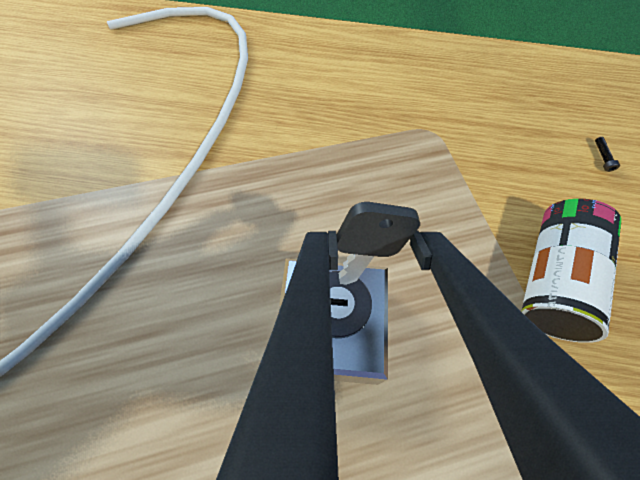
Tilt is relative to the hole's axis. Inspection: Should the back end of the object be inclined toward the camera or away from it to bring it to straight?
The back end should be inclined 13° toward the camera.
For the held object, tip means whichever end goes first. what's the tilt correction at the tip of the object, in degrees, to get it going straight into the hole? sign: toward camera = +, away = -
-13°
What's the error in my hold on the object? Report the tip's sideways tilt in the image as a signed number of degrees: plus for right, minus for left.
-12°
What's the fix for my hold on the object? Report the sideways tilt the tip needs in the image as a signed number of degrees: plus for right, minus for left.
12°
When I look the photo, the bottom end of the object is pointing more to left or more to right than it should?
left
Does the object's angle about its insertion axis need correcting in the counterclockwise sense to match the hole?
No.
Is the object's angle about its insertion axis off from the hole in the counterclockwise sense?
Yes.
